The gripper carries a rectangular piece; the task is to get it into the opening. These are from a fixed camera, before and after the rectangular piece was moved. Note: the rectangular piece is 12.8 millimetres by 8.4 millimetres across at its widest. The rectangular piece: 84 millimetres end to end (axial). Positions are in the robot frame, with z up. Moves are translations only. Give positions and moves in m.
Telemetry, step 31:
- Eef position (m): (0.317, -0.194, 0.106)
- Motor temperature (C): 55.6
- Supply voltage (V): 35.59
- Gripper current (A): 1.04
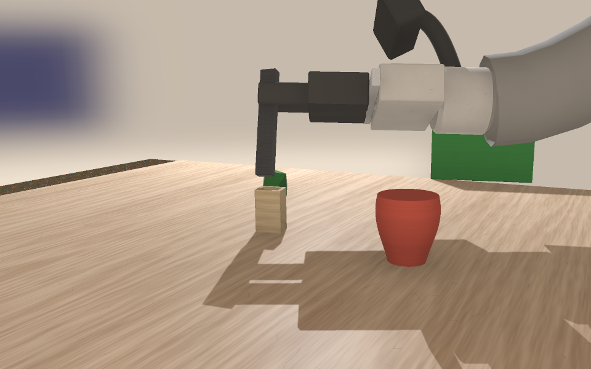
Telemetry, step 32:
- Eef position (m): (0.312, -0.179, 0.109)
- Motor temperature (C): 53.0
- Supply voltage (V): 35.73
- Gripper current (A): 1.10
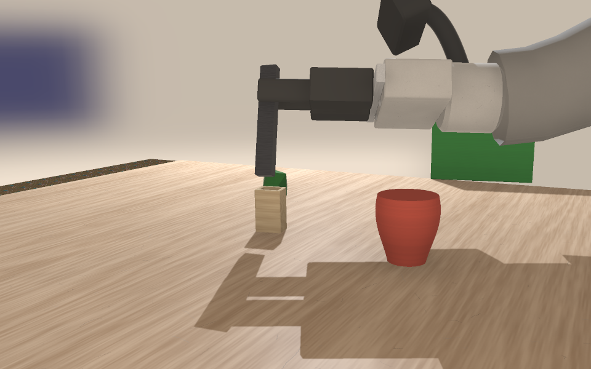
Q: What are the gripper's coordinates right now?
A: (0.312, -0.179, 0.109)
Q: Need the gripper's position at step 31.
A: (0.317, -0.194, 0.106)
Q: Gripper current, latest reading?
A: 1.10 A
